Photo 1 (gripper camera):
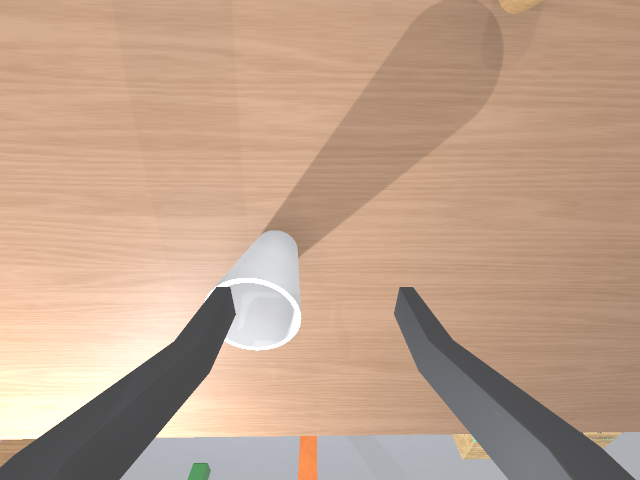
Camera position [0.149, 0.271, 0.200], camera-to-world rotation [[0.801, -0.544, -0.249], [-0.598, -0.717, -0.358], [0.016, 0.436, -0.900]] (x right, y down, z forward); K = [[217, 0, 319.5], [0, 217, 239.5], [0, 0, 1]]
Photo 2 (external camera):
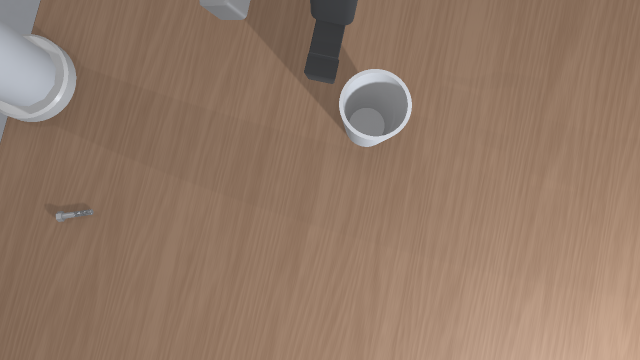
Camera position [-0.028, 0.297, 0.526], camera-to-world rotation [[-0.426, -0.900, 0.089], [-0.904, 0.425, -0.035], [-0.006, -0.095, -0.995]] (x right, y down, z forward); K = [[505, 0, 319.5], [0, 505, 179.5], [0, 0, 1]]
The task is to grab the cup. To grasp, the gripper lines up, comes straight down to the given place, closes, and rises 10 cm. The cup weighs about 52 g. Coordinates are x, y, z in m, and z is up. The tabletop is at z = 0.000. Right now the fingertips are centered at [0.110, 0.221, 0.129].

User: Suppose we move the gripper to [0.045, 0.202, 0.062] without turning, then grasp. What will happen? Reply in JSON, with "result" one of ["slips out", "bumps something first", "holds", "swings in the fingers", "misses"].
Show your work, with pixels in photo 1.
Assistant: Open fingertips: [222, 297] and [308, 296]
Their height above the table: 0.062 m
Way in: clear.
The fingers overlap it by 0.031 m from their tips.
Width at the pads: 0.060 m
Once gripped, the pads press on it about 5° from head-on.
Weight: about 52 g
Center of mass: [267, 275], 0.010 m horizontally from the middle of where it's gripped
The pads can hold that.
Answer: {"result": "holds"}

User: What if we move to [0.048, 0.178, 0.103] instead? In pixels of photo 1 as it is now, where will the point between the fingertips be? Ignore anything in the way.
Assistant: [280, 357]

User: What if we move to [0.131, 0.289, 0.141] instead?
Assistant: [210, 119]

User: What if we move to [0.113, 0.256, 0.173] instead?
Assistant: [207, 347]
